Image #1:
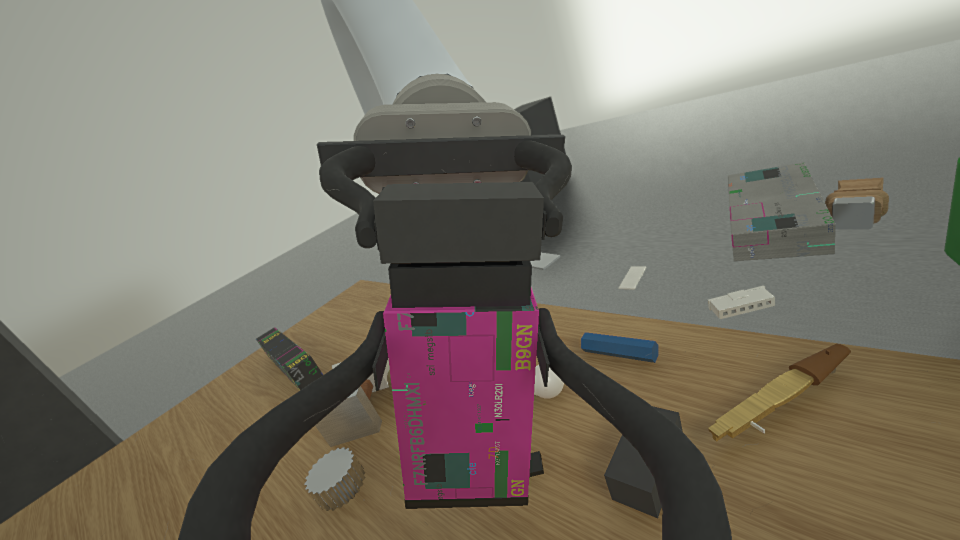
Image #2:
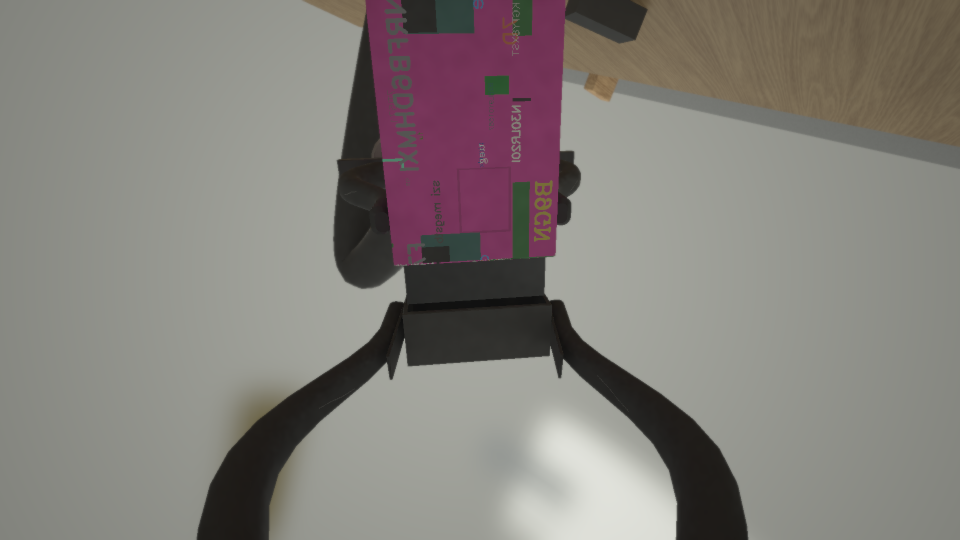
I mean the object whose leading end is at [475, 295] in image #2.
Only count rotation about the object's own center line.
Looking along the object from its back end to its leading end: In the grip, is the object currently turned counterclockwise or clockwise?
Clockwise
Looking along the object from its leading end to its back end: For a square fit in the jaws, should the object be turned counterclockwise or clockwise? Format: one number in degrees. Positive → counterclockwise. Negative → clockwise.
-6
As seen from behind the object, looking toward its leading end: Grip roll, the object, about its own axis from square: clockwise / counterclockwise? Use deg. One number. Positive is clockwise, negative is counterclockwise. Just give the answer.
+6
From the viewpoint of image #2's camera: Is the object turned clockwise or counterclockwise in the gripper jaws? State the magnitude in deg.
6° counterclockwise
